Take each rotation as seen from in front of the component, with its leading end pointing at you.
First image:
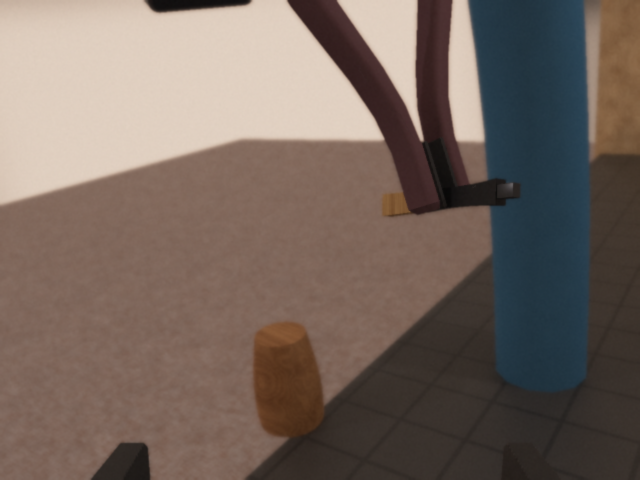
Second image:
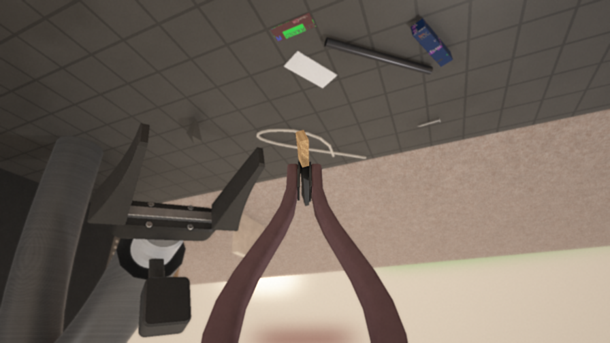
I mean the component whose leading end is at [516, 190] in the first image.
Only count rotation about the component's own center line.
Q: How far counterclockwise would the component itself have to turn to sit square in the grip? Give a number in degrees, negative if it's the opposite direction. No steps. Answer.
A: 18
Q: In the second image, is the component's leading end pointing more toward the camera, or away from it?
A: away
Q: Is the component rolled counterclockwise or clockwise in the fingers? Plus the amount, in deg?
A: clockwise, 18 deg
